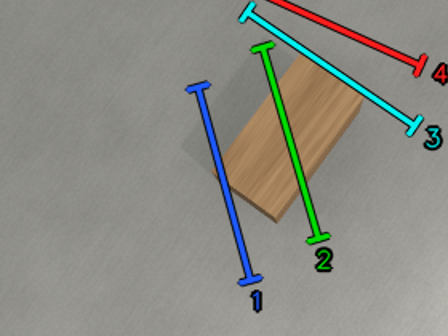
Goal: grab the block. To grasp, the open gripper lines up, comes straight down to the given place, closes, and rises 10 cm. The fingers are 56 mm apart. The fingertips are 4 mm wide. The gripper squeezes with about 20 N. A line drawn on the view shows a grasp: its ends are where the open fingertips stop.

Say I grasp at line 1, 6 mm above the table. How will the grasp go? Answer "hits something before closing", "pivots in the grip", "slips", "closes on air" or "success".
slips
